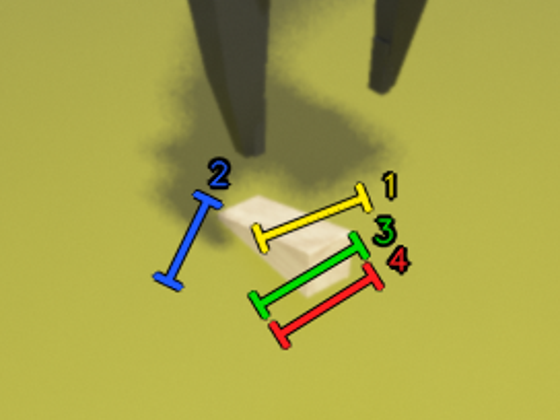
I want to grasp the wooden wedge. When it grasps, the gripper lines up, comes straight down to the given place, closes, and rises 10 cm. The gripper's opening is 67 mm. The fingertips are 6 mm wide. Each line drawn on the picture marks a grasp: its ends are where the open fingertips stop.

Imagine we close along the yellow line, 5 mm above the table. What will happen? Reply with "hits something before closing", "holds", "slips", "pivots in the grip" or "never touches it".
hits something before closing
